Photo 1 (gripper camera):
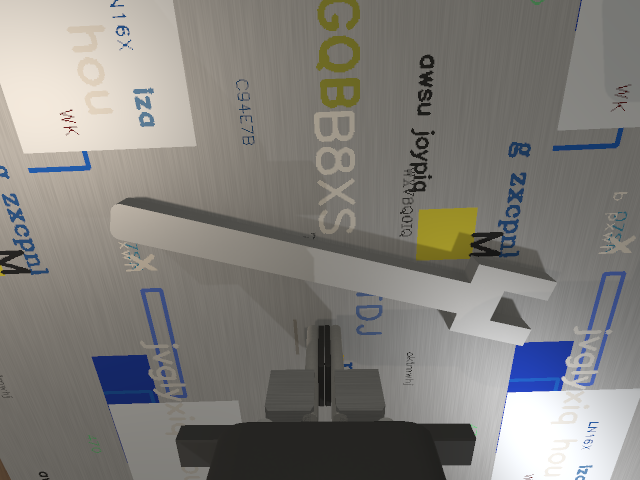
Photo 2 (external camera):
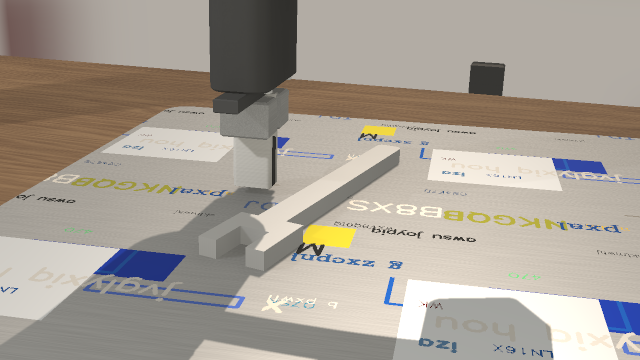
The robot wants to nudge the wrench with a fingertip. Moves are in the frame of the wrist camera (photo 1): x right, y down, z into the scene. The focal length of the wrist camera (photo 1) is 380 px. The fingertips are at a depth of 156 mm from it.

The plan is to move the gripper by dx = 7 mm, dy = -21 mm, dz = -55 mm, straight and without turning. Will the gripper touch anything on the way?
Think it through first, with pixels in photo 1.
Path of the gripper's tip: (324, 343) to (353, 321)
Height above the table: 4 mm to 47 mm
Nothing is in the way.
Answer: No.
